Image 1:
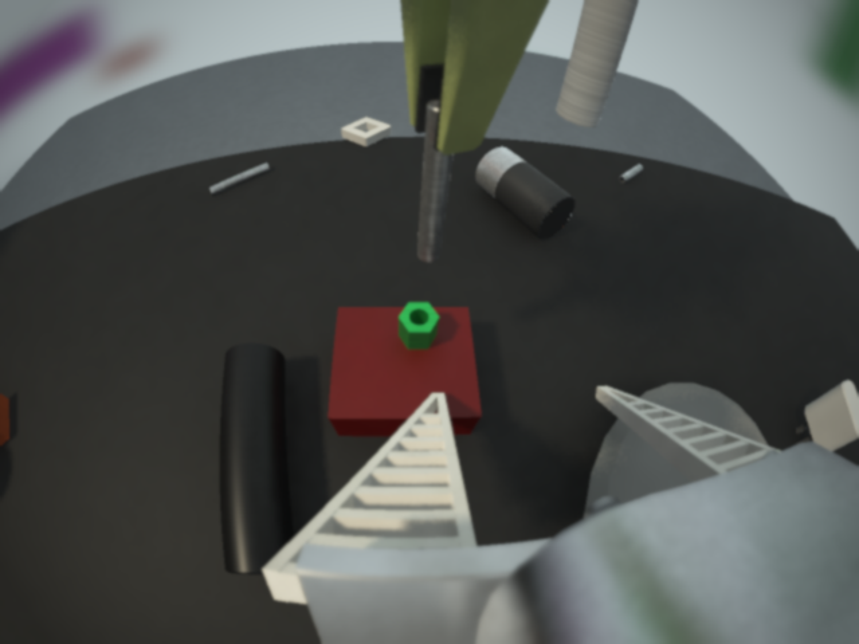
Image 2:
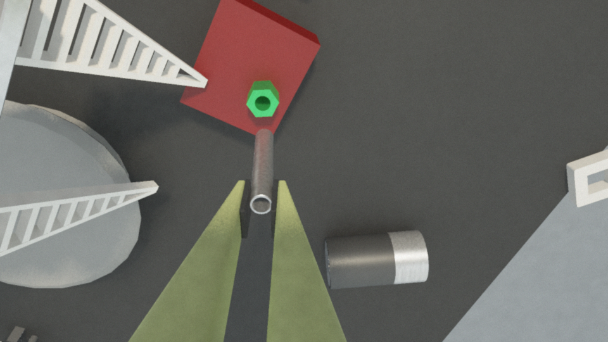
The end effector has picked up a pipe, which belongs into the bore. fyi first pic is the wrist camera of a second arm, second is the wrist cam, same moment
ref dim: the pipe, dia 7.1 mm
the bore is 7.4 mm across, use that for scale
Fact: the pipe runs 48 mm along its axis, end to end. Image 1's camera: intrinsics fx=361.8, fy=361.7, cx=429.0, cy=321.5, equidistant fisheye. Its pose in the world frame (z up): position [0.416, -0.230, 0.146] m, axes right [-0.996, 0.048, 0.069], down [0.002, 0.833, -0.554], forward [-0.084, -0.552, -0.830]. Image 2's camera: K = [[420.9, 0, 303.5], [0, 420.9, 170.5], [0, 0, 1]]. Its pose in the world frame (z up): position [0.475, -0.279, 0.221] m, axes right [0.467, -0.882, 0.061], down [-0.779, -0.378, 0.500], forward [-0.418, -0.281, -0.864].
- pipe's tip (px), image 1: x=428, y=253
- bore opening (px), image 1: x=419, y=316
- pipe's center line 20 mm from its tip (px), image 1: x=433, y=201
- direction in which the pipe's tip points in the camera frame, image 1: [-0.07, 0.55, 0.83]
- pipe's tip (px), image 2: x=264, y=136
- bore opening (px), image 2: x=262, y=103
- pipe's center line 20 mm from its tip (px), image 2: x=263, y=160
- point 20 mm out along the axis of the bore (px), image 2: x=261, y=120
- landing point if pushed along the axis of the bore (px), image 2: x=265, y=108
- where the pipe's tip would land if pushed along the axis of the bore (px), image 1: x=423, y=311
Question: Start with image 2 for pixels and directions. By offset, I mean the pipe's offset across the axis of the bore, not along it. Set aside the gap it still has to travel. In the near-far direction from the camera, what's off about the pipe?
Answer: It's too far from the camera.
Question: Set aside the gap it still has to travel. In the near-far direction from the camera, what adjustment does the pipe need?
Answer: Move it nearer the camera.
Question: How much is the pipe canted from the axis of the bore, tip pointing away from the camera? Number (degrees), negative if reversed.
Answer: 0
